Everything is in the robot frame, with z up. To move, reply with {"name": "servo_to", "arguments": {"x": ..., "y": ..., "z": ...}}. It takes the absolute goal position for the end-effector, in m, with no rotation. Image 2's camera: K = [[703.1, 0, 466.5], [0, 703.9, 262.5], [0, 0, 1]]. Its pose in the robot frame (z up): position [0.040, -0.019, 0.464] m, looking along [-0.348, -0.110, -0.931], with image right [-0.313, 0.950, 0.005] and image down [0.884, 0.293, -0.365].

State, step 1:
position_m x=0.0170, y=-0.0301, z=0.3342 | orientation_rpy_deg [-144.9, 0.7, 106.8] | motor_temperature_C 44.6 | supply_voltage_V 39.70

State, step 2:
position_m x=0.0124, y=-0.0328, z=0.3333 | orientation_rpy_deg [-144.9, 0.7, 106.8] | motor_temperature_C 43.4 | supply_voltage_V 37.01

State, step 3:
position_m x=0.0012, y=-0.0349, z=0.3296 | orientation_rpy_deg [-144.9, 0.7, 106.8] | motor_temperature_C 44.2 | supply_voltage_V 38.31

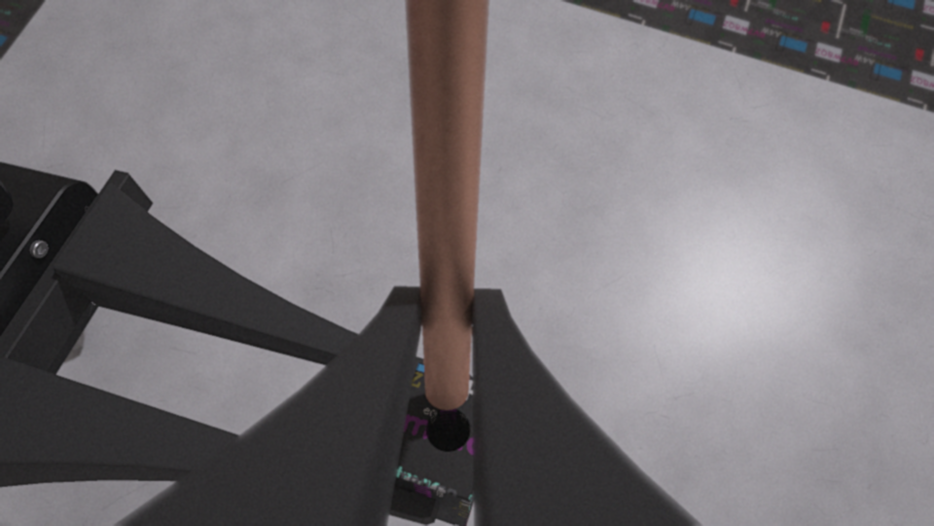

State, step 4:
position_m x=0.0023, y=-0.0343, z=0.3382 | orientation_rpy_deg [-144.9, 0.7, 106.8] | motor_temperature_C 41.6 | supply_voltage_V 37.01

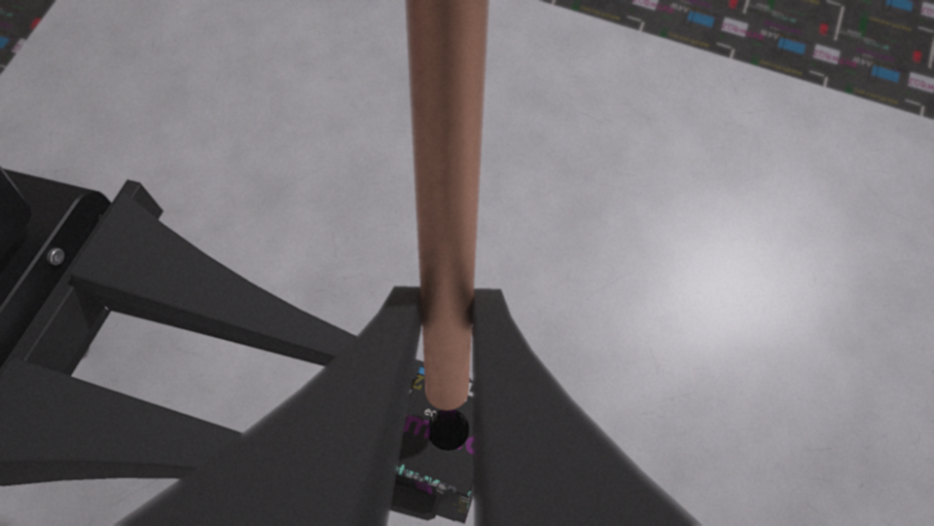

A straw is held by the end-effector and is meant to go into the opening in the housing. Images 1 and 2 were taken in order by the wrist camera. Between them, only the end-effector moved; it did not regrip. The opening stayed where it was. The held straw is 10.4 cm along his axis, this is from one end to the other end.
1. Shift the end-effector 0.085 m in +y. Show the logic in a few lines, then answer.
Now at x=0.0023, y=-0.0343, z=0.3382
Move by x=0.0000, y=0.0850, z=0.0000
x: 0.0023 + 0.0000 = 0.0023
y: -0.0343 + 0.0850 = 0.0507
z: 0.3382 + 0.0000 = 0.3382
Final answer: {"name": "servo_to", "arguments": {"x": 0.0023, "y": 0.0507, "z": 0.3382}}
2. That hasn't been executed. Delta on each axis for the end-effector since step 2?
x=-0.0101, y=-0.0015, z=0.0049
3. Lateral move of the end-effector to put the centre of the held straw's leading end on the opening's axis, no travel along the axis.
{"name": "servo_to", "arguments": {"x": 0.0061, "y": -0.0327, "z": 0.3387}}
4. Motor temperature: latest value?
41.6 C
